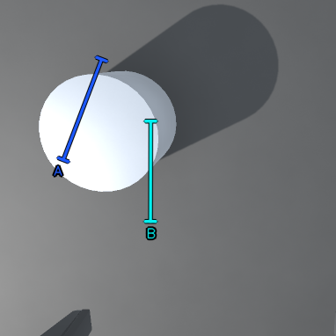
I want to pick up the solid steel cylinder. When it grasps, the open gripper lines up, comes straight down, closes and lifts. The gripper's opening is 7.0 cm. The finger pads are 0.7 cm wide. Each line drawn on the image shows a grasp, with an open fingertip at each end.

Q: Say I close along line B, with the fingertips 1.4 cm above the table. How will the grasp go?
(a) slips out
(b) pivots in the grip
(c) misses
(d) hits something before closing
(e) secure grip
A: d
